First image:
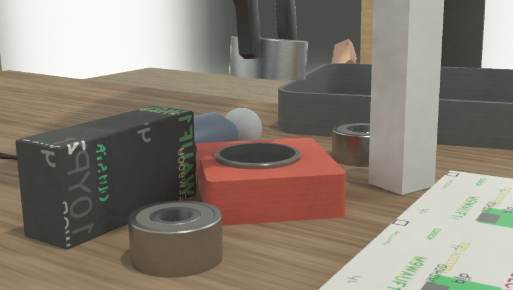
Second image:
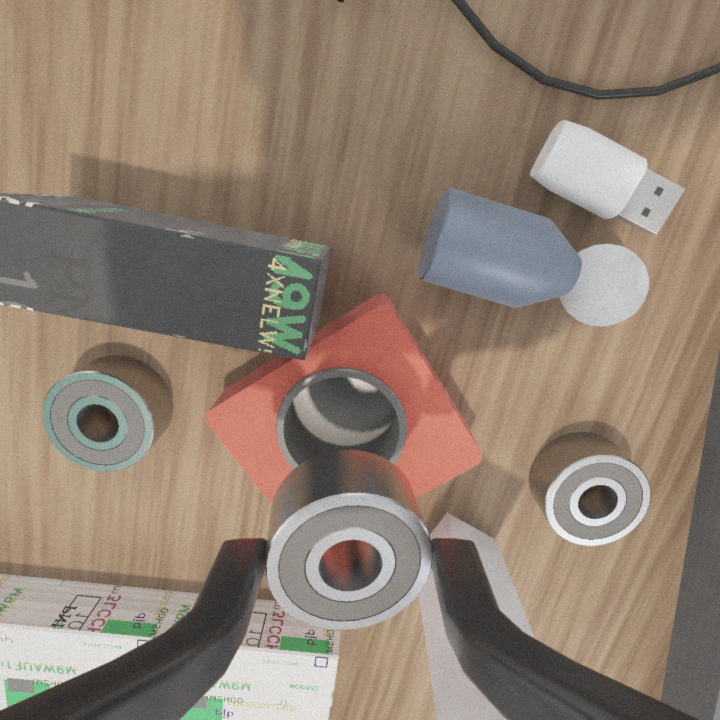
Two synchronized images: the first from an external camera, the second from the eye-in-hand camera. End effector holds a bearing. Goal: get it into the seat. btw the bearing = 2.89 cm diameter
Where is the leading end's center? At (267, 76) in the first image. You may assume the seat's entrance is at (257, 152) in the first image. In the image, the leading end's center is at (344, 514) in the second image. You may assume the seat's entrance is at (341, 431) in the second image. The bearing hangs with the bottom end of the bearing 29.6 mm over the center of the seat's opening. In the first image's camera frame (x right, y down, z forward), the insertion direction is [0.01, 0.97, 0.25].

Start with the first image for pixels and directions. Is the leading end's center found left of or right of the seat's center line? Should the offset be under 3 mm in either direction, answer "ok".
Right
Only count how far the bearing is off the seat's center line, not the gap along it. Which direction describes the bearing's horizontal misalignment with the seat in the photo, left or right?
Right
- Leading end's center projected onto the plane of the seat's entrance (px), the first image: (267, 152)
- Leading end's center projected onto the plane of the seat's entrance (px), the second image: (348, 444)
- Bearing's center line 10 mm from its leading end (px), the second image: (348, 549)
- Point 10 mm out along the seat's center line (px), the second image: (339, 450)
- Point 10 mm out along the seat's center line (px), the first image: (257, 127)
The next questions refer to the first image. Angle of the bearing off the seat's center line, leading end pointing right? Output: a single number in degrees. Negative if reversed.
-4.3
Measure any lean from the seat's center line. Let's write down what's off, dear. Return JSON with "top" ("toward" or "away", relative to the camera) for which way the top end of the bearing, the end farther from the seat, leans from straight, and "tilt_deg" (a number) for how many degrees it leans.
{"top": "away", "tilt_deg": 5.1}
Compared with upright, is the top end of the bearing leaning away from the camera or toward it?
away
